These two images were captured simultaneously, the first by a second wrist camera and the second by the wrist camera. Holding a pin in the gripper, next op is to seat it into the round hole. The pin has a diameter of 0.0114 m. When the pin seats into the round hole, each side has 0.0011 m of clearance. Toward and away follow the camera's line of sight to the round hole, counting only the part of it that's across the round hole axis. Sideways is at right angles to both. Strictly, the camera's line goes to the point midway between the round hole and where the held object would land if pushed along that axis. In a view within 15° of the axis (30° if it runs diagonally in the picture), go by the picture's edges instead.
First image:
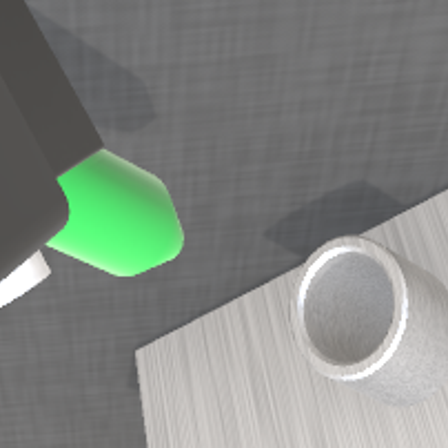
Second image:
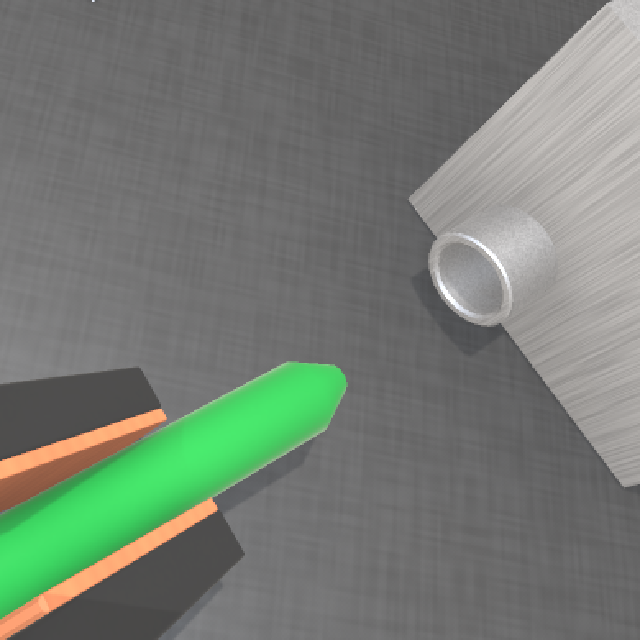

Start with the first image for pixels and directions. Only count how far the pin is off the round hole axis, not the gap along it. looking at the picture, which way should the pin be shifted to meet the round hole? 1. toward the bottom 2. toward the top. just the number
2

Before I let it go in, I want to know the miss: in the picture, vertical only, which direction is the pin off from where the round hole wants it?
Down

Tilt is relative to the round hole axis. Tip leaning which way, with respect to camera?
Away from the camera.

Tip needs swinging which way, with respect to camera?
Toward the camera.
